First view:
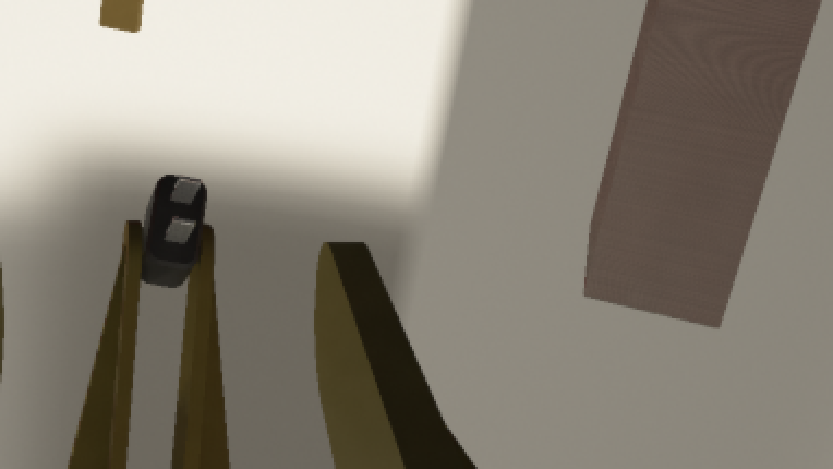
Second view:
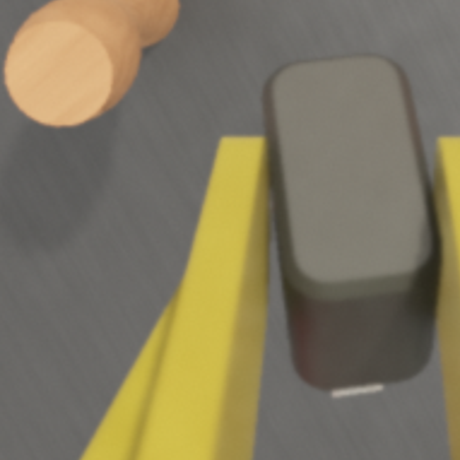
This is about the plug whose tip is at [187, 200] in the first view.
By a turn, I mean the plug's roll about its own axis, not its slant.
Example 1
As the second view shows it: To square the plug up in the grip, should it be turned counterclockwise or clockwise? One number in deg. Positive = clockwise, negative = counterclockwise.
8

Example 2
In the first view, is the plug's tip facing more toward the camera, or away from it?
Toward

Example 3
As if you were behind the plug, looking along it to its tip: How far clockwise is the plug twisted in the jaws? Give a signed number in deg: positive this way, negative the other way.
-8

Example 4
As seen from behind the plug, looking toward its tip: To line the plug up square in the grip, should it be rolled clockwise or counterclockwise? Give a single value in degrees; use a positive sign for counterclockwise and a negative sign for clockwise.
-8

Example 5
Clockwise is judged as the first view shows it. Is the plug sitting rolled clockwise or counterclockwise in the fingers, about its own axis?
Clockwise
